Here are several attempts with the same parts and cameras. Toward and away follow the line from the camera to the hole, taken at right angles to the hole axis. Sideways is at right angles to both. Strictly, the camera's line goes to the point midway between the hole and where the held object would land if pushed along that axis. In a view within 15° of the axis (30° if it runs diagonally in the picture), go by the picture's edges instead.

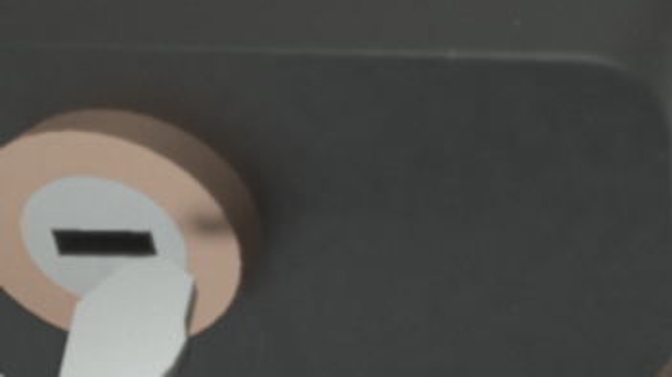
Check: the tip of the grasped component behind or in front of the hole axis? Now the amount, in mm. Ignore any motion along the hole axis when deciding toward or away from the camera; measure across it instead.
4.2 mm in front
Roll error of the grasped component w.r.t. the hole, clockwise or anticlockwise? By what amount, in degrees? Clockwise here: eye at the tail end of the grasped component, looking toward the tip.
7 degrees clockwise
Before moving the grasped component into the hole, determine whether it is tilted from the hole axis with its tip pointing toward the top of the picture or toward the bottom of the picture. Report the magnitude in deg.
29 degrees up
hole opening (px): (105, 243)
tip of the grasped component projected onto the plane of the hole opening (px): (170, 243)
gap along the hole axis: 2.8 mm

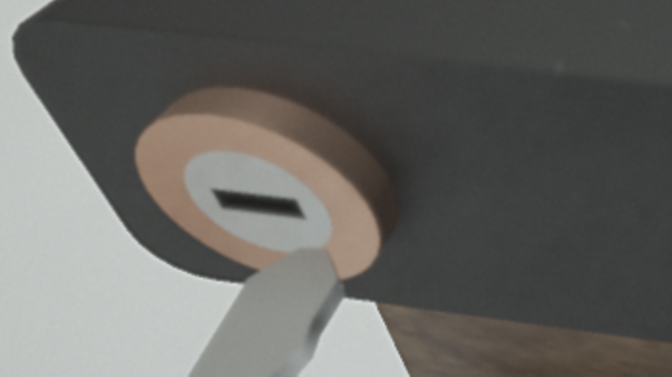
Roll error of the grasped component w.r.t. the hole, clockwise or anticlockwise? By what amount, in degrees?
0 degrees
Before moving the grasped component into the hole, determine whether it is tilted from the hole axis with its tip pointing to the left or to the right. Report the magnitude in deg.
7 degrees left
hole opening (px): (259, 203)
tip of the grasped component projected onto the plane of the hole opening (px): (343, 219)
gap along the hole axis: 3.9 mm

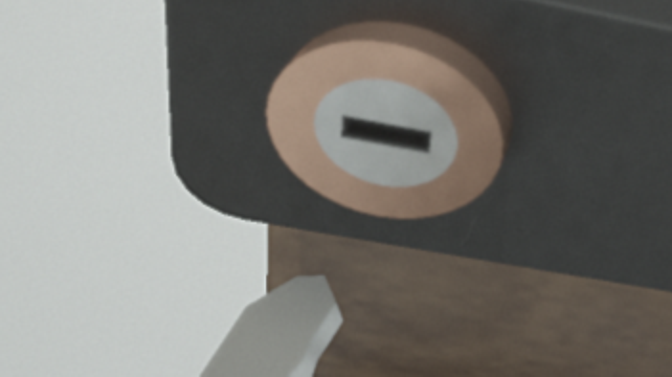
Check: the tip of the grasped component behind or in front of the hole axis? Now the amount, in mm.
5.2 mm behind
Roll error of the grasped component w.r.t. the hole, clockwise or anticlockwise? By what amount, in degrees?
16 degrees anticlockwise
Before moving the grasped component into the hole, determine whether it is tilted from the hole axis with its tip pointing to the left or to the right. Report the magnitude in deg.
0 degrees
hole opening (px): (386, 134)
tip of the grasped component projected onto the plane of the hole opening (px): (381, 173)
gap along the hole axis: 14.1 mm

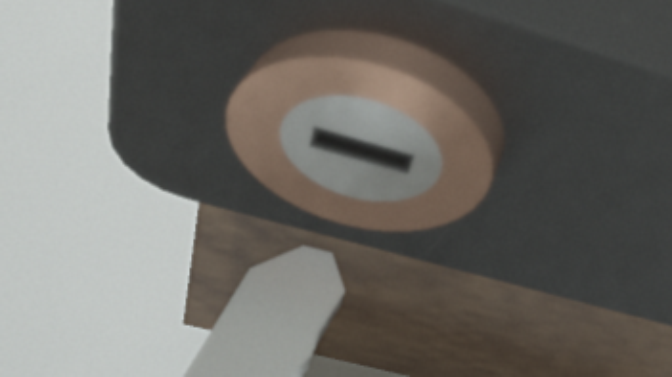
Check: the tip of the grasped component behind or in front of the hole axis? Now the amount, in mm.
7.2 mm behind
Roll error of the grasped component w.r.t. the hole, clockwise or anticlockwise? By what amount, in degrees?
1 degree anticlockwise
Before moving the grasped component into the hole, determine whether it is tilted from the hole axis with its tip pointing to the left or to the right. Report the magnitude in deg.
0 degrees
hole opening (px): (362, 150)
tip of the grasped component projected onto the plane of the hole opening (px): (348, 198)
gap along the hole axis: 6.3 mm

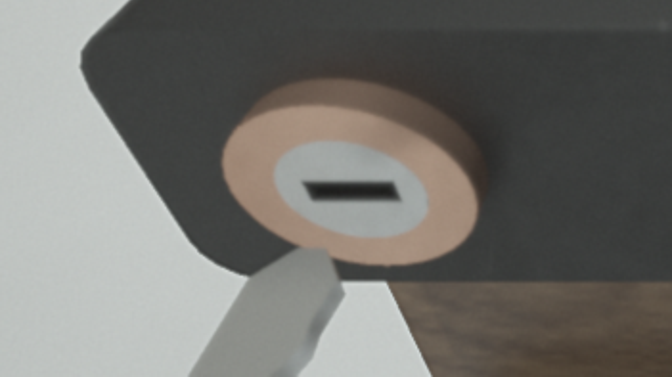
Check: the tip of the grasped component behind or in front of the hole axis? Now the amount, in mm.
0.0 mm
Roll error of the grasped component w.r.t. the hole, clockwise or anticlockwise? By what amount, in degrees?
0 degrees
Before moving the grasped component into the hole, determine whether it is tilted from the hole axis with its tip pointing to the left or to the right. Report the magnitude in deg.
0 degrees
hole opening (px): (352, 191)
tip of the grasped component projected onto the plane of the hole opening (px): (352, 191)
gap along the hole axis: 6.9 mm

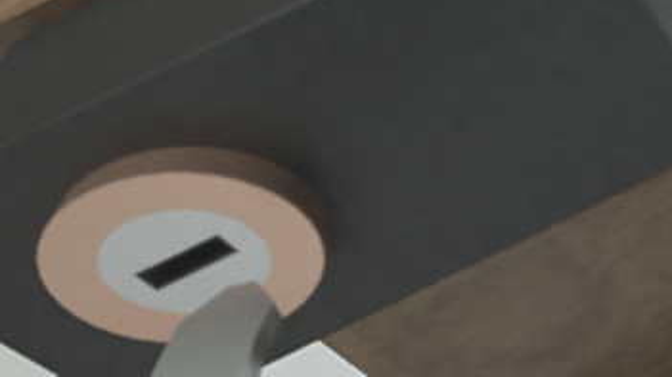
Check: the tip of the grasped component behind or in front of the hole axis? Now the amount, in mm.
5.8 mm in front
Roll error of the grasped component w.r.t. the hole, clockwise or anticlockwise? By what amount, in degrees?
17 degrees clockwise
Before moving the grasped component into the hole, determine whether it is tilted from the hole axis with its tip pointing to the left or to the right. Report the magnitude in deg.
3 degrees right
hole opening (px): (187, 262)
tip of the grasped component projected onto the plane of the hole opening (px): (269, 230)
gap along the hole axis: 7.0 mm

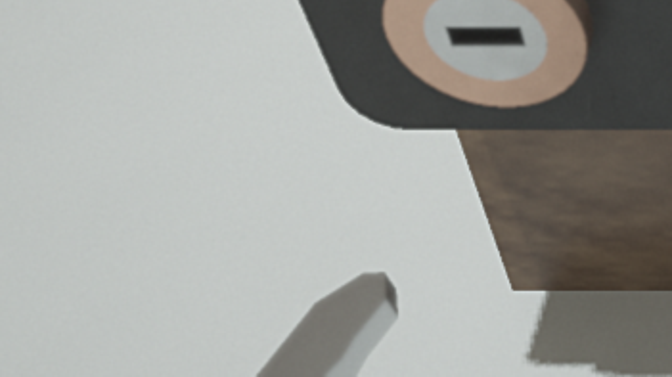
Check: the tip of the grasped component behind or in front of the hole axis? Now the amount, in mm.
1.4 mm behind
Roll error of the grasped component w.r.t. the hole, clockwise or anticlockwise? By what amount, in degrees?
16 degrees anticlockwise
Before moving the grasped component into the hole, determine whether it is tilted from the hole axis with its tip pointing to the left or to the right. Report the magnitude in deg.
11 degrees right
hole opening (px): (486, 36)
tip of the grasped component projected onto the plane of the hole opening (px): (491, 48)
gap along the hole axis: 30.1 mm

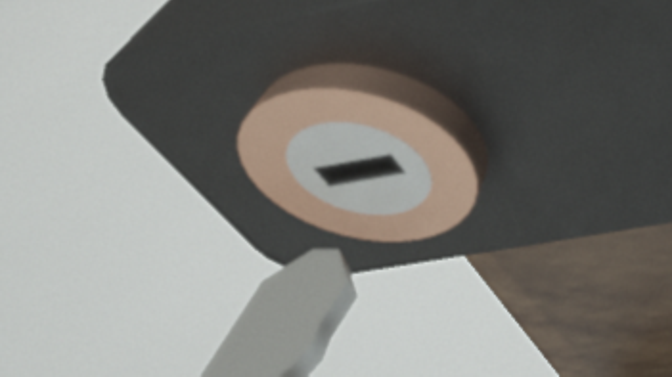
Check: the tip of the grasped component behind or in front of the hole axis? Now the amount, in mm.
3.8 mm in front
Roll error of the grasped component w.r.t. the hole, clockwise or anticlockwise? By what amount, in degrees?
10 degrees clockwise
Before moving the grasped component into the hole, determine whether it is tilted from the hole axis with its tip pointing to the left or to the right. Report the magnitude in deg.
2 degrees right
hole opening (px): (359, 170)
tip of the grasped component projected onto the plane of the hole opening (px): (386, 154)
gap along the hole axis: 11.6 mm
